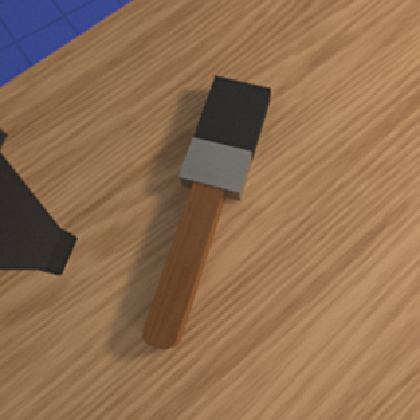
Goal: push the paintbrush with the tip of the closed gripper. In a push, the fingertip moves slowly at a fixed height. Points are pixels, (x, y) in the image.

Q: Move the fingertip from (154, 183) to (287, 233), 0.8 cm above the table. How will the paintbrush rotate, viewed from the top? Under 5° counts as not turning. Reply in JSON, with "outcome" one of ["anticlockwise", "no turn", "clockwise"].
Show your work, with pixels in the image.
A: In the image, it goes mostly right.
The center of mass is at (210, 187).
The push's line passes below the center of mass.
Pushing right, below the center of mass, turns it counterclockwise.
Answer: {"outcome": "anticlockwise"}
